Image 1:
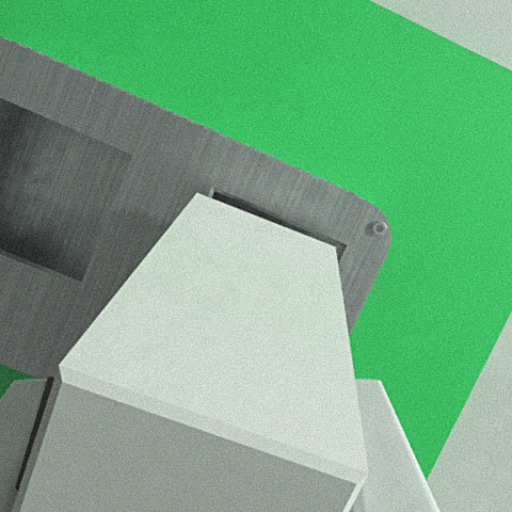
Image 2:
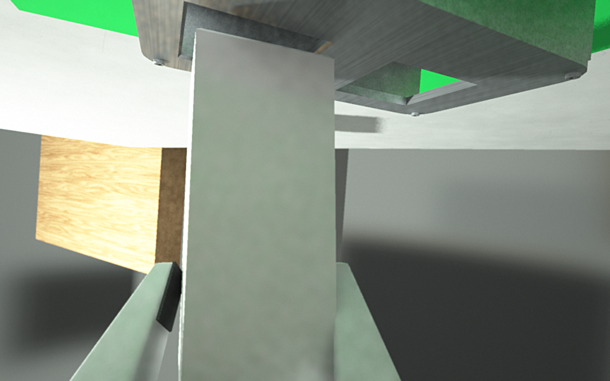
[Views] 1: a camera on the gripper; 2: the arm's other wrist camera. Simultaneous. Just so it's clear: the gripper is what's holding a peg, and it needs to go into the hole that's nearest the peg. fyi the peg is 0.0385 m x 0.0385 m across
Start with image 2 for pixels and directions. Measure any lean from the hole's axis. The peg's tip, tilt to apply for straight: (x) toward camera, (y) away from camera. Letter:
x

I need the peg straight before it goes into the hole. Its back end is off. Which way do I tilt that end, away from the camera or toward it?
Away from the camera.

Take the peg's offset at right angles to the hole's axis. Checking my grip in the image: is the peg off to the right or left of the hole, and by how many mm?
Right, 2.7 mm

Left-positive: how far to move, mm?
2.7 mm

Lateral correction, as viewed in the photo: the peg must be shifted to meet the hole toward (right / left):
Left

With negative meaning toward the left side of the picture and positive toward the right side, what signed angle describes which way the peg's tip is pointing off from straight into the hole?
-3°

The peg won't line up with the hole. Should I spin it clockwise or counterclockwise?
Spin it 2° clockwise.

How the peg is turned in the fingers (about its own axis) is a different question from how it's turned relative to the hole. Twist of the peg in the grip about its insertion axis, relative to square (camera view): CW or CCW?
CW

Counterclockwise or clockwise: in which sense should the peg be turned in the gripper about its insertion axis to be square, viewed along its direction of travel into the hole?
Counterclockwise

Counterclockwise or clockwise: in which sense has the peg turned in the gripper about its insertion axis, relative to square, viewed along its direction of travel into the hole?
Clockwise

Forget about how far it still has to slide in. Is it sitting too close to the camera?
No

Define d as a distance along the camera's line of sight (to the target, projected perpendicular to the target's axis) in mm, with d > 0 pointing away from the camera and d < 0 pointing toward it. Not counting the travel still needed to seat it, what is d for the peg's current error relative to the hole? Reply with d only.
0.8

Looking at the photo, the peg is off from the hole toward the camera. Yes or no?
No
